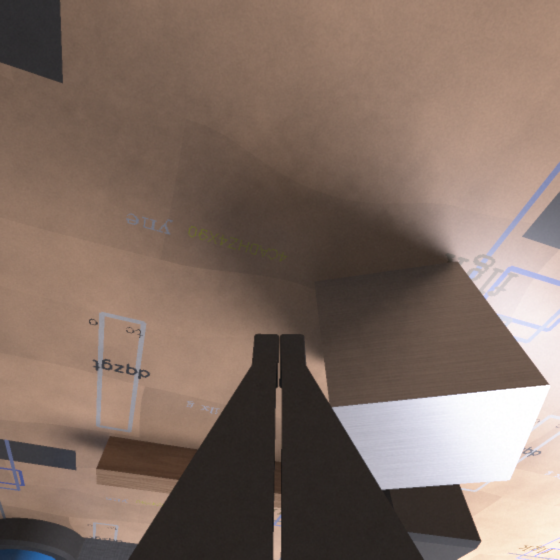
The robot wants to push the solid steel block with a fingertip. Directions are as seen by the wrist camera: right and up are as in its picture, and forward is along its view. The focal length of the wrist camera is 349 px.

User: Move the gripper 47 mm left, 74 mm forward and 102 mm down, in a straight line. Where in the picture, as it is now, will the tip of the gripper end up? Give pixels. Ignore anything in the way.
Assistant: (190, 509)

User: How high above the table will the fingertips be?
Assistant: 53 mm

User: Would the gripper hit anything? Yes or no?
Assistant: No
